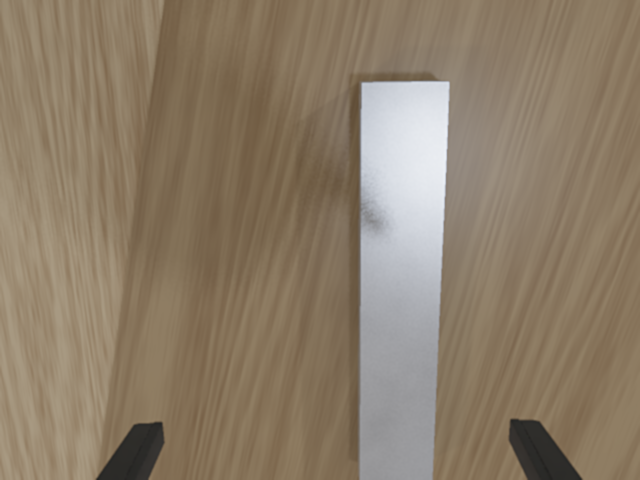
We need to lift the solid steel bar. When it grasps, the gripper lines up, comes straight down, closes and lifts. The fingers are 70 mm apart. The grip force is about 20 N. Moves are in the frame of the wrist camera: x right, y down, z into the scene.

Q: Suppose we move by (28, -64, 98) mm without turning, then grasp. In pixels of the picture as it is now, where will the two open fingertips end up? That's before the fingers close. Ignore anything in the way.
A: (309, 171) and (503, 168)

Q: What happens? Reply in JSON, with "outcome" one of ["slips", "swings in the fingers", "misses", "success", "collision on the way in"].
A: {"outcome": "swings in the fingers"}
